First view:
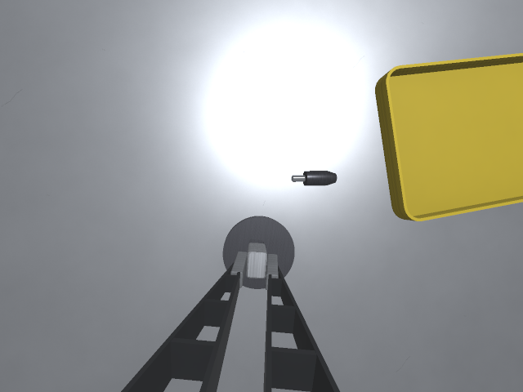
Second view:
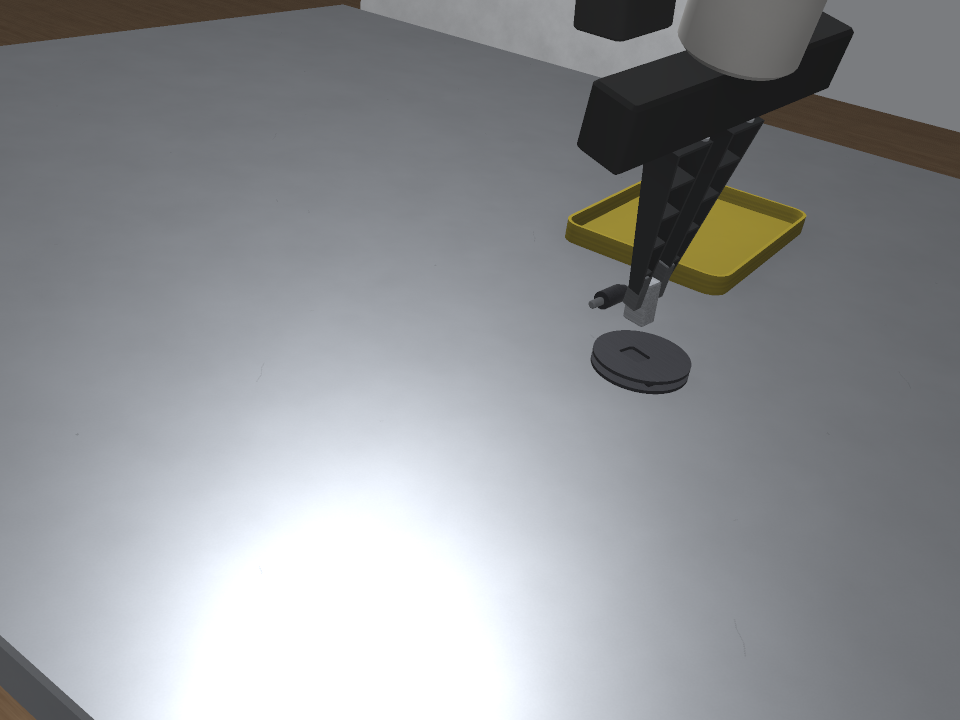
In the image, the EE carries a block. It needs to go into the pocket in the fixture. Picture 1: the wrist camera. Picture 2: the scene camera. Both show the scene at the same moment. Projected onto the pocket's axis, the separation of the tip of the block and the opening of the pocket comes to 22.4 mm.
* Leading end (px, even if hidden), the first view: (256,253)
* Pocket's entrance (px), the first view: (255,249)
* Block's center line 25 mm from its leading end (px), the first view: (256,264)
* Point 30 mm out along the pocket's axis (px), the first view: (259,260)
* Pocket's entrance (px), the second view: (634,354)
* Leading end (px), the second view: (638,319)
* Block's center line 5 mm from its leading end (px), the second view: (639,312)
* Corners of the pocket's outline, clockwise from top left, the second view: (618,350), (632,345), (651,358), (637,363)
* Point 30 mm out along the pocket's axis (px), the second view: (645,309)
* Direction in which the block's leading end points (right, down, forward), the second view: [-0.06, 0.83, 0.56]
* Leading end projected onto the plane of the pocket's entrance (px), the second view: (630,353)
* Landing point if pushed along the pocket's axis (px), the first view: (253,246)
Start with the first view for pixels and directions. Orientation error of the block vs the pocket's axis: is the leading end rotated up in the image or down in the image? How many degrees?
Up, 0.1°
